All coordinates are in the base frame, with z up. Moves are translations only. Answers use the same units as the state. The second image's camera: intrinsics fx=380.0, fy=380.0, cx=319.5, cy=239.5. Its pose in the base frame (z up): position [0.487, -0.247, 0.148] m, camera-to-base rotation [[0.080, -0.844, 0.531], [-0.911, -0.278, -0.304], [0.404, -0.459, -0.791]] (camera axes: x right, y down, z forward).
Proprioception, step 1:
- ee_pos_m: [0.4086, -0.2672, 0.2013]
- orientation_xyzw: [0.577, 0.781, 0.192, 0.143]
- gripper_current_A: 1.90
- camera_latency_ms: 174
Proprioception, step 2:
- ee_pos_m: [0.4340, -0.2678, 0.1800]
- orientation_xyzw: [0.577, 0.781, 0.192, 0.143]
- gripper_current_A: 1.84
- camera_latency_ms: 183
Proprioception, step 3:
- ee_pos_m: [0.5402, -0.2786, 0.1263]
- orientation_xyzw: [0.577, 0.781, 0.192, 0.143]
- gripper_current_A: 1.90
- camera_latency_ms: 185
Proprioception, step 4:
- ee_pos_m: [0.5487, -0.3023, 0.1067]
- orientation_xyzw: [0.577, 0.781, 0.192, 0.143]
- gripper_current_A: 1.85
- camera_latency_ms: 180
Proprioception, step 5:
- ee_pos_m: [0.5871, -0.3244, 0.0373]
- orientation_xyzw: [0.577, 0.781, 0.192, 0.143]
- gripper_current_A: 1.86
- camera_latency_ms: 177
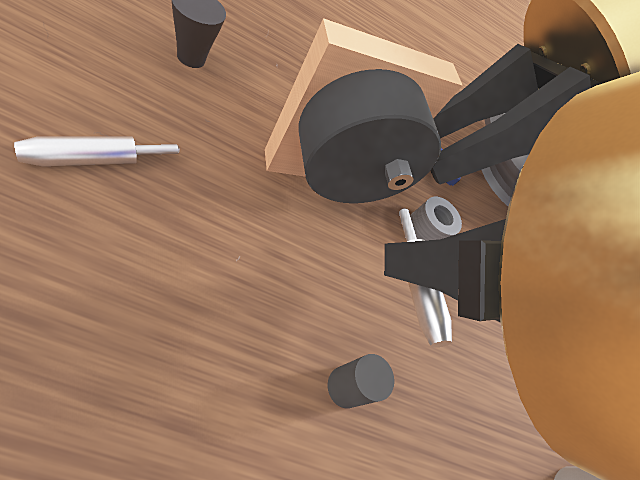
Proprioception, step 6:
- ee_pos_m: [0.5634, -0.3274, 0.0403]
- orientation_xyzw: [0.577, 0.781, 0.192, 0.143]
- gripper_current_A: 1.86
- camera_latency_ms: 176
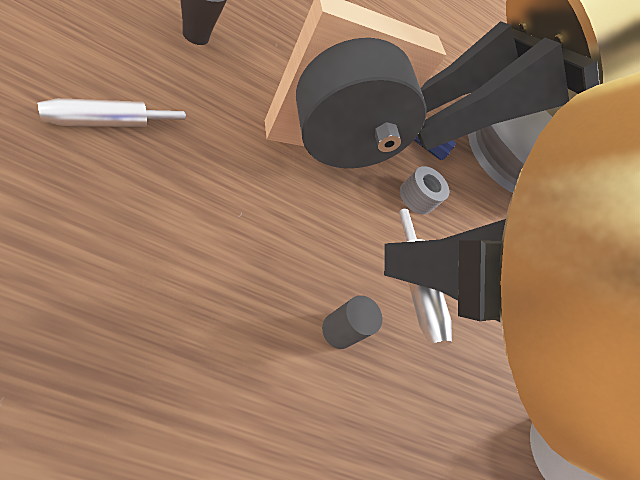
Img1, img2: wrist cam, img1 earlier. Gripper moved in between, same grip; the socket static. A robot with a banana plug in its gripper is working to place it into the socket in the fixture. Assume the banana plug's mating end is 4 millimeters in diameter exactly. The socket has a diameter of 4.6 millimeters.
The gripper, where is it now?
[0.5634, -0.3274, 0.0403]
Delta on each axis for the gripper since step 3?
[0.0232, -0.0488, -0.0860]
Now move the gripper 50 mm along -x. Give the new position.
[0.5134, -0.3274, 0.0403]
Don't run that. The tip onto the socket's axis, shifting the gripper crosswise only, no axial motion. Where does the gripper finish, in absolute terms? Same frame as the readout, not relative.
[0.5635, -0.3276, 0.0431]
